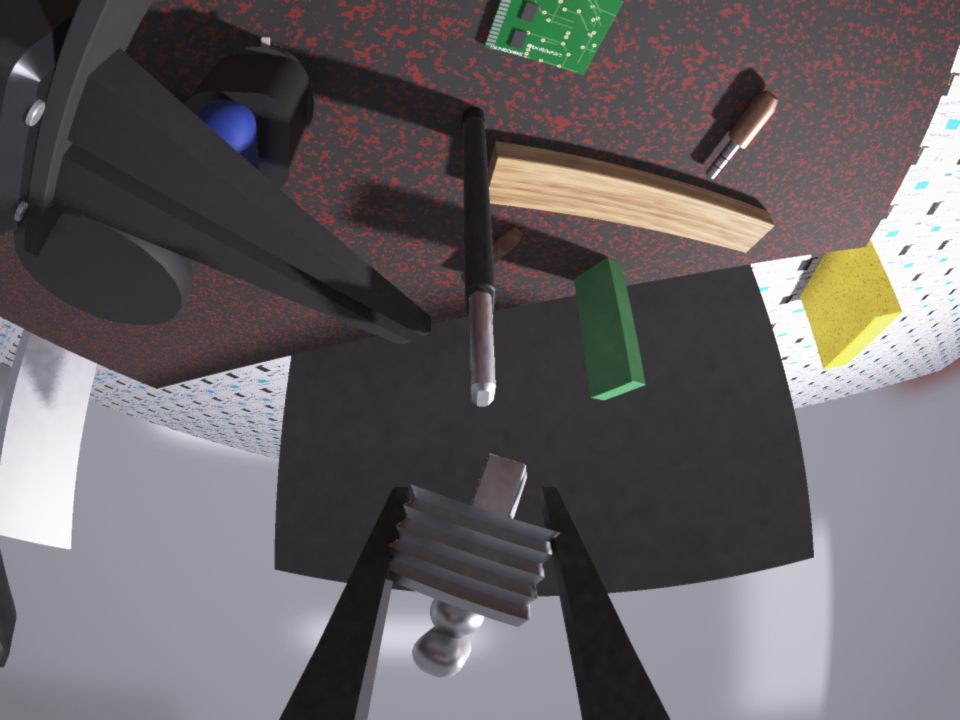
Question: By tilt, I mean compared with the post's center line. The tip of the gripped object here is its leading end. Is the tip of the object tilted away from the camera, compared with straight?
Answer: Yes
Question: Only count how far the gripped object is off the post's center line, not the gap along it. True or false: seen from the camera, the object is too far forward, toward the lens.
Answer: False
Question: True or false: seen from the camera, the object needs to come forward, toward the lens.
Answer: True
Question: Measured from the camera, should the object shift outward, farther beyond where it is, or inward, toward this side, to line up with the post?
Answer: Inward
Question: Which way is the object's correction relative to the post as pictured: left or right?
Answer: Left
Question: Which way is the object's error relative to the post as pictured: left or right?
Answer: Right
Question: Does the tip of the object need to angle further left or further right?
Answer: Further left
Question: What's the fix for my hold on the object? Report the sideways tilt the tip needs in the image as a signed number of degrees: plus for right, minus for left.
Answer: -20.4°
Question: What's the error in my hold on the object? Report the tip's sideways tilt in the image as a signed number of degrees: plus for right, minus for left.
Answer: 20.4°
